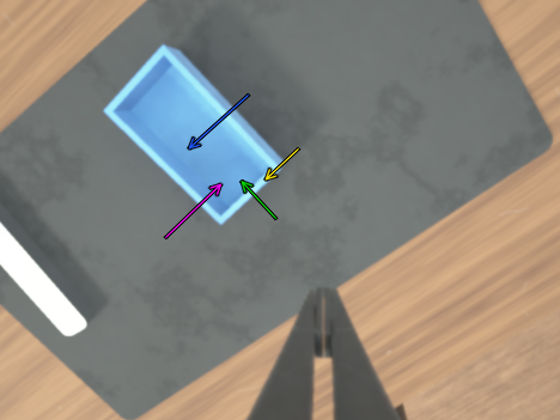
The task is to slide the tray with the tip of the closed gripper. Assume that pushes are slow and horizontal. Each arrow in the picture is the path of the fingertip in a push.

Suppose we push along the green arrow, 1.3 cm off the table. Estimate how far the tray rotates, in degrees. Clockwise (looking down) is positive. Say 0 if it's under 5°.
0
